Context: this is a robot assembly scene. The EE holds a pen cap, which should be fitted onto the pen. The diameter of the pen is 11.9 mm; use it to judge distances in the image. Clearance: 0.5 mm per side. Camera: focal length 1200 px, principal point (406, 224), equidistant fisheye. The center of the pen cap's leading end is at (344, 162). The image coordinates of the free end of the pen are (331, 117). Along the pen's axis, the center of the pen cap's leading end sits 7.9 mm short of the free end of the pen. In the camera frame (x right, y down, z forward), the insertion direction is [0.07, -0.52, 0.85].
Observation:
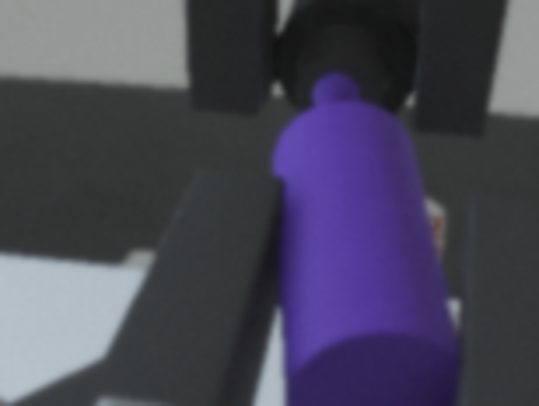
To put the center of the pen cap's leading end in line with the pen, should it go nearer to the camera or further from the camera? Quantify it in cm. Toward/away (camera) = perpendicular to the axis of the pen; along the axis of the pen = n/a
0.10 cm nearer

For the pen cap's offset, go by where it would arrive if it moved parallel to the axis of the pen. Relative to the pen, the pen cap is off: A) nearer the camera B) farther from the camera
B

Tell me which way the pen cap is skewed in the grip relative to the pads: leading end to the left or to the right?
Left

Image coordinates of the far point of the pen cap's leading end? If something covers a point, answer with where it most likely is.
(329, 220)

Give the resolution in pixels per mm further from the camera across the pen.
7.6

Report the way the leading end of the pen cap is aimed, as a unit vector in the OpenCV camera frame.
[-0.11, -0.54, 0.83]

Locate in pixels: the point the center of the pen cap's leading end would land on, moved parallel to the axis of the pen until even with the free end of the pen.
(351, 130)

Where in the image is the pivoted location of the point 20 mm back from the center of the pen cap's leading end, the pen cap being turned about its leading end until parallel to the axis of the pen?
(322, 259)
